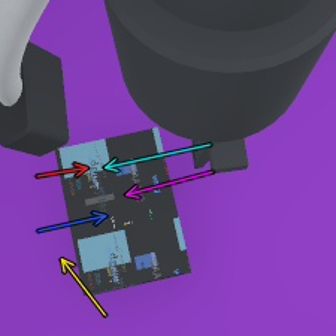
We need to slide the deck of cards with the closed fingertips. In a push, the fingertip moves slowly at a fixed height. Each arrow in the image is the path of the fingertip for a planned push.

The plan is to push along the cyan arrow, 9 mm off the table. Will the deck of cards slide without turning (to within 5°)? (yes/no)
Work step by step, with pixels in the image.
The push goes from (210, 144) to (105, 167).
In the image, it goes mostly left.
The center of mass is at (123, 212).
The push's line passes above the center of mass.
Pushing left, above the center of mass, turns it counterclockwise.
Answer: no
